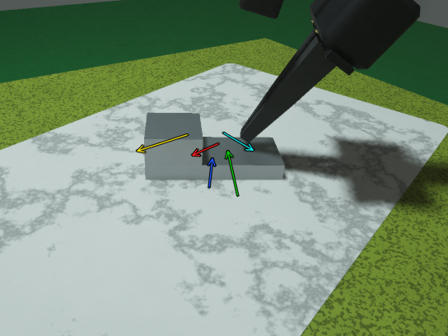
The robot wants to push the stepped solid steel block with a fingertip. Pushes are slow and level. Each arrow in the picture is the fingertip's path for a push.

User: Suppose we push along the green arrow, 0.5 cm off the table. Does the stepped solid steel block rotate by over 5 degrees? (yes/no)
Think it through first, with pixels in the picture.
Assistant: The push goes from [237, 195] to [227, 151].
In the picture, it goes mostly up.
The center of mass is at [197, 149]. Projected to the push's height, it's at [196, 159].
The push's line passes right of the center of mass.
Pushing up, right of the center of mass, turns it counterclockwise.
Answer: yes
